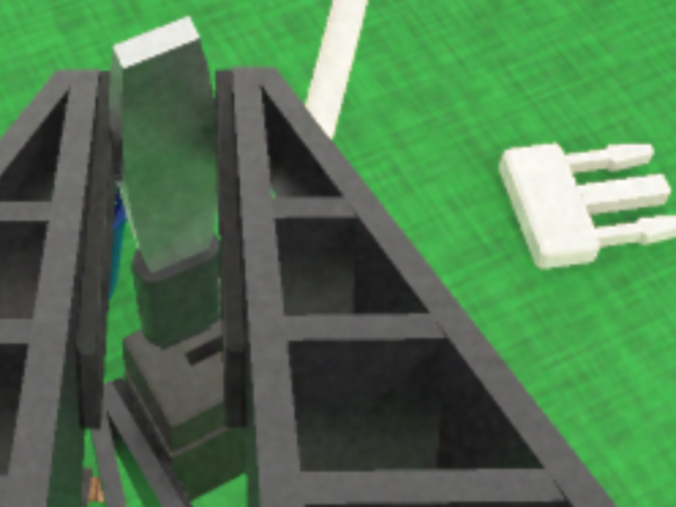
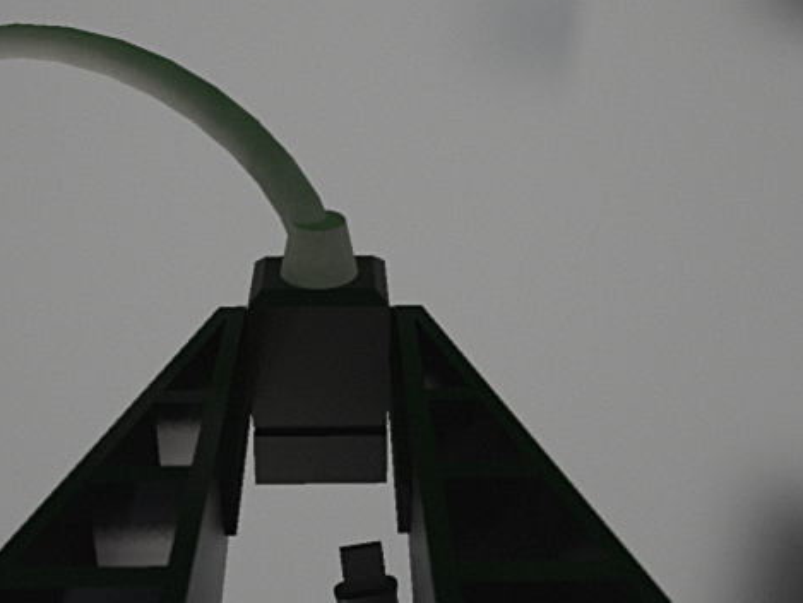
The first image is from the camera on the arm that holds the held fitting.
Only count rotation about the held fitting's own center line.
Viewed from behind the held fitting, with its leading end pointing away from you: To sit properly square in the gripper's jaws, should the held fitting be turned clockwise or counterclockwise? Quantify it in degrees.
clockwise, 23°
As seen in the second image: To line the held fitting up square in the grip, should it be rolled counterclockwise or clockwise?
counterclockwise
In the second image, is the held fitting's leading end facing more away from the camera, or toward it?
toward
